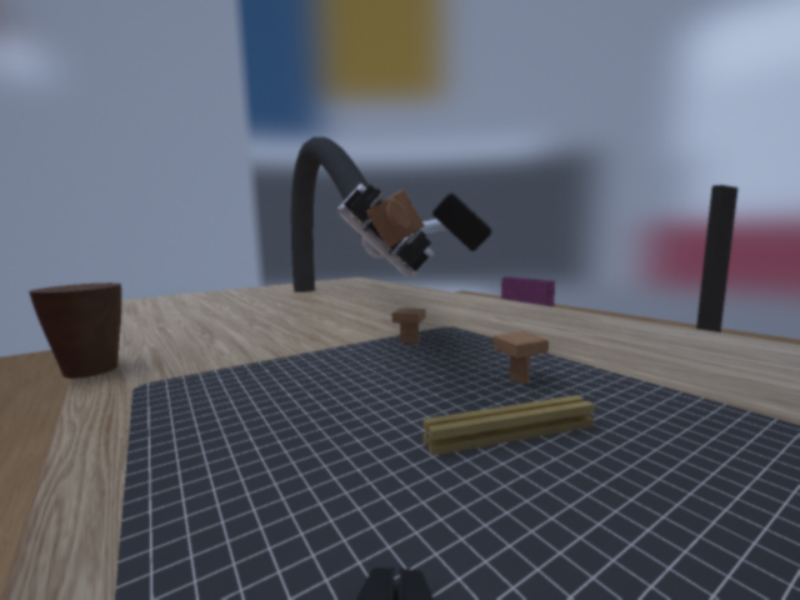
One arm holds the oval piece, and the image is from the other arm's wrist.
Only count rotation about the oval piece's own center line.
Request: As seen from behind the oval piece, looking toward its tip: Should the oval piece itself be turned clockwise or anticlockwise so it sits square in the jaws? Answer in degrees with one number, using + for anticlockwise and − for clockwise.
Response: -16

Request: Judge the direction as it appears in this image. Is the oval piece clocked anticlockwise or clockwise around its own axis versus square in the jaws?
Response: Clockwise

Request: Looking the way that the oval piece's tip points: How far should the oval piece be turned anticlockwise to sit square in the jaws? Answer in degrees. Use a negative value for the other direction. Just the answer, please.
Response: -16
